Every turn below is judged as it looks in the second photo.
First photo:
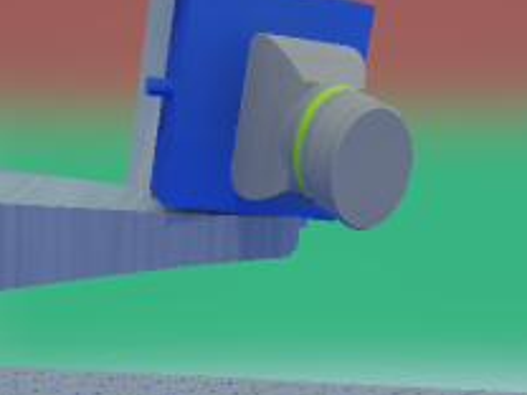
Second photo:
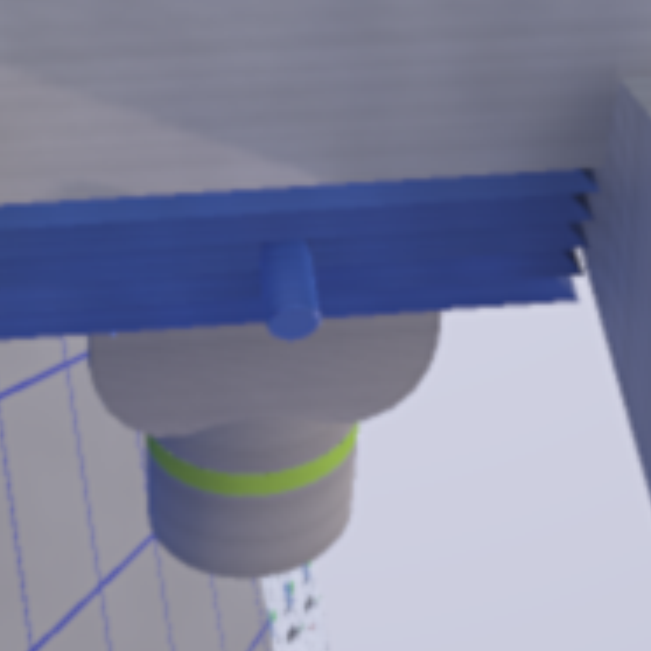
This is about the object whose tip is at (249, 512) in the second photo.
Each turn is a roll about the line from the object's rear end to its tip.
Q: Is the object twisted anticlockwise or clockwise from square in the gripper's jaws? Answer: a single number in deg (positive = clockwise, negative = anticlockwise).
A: -5
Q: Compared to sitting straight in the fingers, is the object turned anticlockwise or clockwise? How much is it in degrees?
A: 5° anticlockwise
